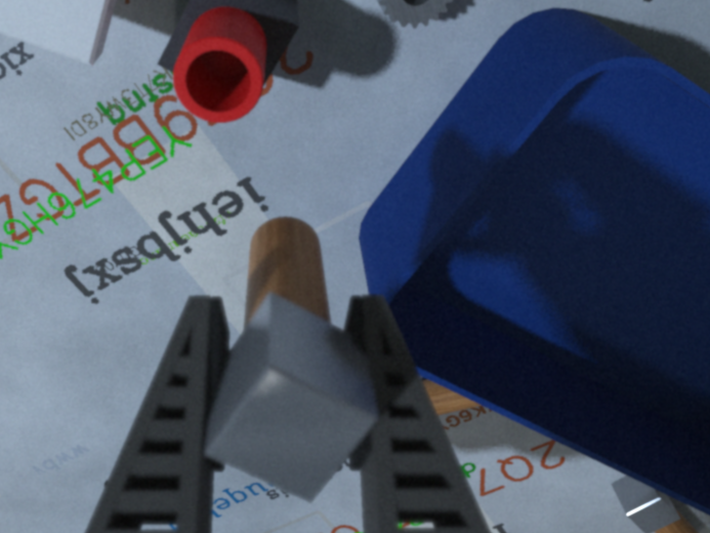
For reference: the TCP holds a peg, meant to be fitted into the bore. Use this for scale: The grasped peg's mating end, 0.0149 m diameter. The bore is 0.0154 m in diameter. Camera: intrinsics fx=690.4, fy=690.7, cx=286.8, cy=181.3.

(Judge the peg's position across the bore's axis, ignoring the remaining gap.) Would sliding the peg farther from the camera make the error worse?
Yes

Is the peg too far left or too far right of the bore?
right

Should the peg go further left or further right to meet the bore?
left

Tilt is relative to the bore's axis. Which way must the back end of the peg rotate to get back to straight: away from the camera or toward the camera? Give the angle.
Away from the camera, 7°
